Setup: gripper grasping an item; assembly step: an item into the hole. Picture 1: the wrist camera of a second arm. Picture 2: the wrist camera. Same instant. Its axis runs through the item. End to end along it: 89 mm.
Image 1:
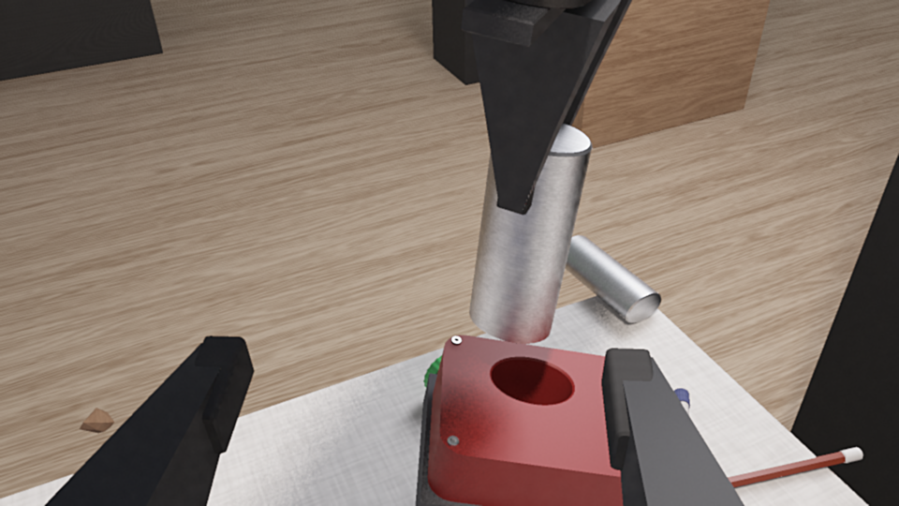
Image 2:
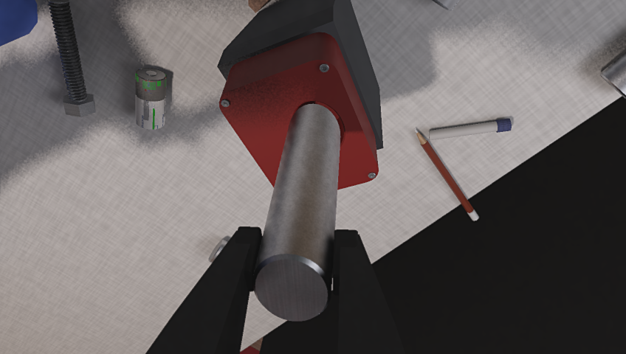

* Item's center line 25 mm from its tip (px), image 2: (309, 166)
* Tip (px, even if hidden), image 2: (314, 134)
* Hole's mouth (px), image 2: (318, 128)
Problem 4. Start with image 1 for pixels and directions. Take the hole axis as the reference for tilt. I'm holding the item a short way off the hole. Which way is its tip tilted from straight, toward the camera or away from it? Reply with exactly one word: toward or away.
away
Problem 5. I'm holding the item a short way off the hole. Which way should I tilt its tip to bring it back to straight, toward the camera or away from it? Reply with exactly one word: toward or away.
toward
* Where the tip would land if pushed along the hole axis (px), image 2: (316, 103)
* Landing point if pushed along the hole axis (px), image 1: (496, 366)
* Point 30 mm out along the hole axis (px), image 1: (549, 330)
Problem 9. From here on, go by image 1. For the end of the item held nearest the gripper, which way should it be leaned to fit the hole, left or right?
right
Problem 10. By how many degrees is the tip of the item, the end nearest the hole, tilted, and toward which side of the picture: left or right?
5° to the right
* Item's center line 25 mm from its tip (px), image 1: (517, 276)
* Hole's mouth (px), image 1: (532, 380)
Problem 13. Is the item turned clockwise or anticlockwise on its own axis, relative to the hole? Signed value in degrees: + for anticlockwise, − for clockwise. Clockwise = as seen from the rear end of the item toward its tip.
-21
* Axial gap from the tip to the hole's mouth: 26.7 mm
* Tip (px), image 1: (509, 322)
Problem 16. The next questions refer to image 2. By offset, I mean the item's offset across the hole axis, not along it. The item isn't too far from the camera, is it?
No, it isn't.
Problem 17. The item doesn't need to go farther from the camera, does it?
Yes, it does.
